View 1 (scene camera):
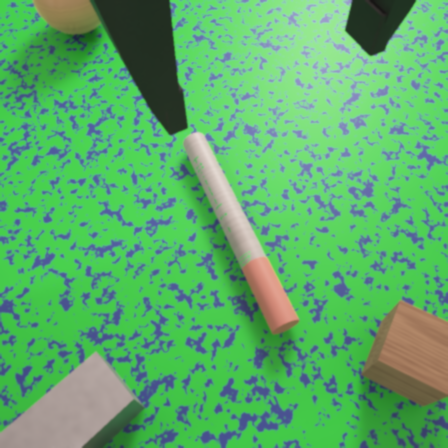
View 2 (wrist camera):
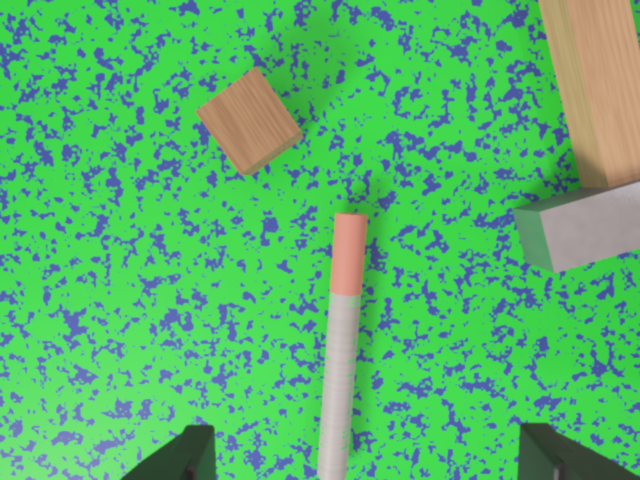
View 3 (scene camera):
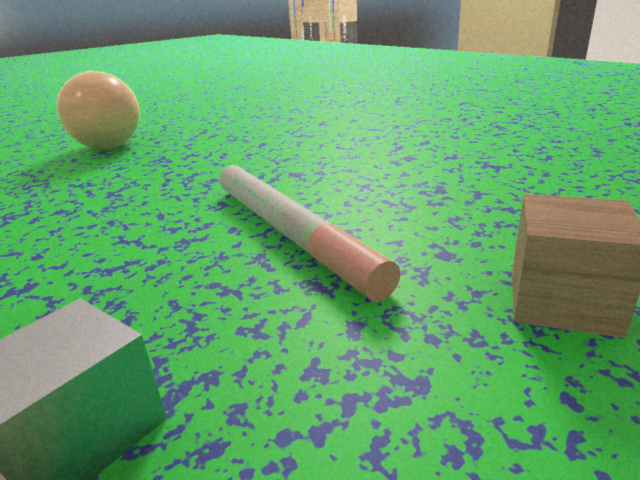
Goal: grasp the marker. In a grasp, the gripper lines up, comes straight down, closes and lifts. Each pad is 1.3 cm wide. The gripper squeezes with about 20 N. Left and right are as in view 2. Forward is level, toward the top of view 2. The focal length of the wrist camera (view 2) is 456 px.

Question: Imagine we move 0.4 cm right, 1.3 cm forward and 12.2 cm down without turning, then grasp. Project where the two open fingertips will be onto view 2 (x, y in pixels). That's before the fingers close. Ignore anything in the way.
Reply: (280, 280) and (417, 279)

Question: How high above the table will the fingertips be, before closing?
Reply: 2.0 cm

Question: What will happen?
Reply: The fingers miss it, and close on air.
